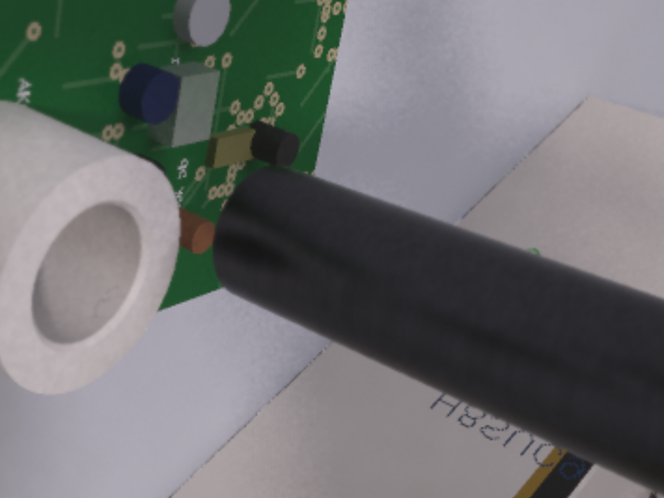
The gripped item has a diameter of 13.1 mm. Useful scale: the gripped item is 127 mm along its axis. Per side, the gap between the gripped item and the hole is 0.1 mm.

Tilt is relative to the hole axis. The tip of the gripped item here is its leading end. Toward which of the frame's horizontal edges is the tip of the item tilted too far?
Toward the bottom edge
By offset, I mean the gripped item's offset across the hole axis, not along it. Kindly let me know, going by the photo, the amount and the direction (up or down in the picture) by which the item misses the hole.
Up, 10.6 mm
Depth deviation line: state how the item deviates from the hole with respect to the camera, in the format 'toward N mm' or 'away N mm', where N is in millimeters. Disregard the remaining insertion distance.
away 13.7 mm
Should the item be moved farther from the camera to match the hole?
No
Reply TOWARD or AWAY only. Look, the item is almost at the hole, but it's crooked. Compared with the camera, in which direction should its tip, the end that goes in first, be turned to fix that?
TOWARD
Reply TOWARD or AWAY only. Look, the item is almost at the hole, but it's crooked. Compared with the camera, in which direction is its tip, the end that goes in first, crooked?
AWAY
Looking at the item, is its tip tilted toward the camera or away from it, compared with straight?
away
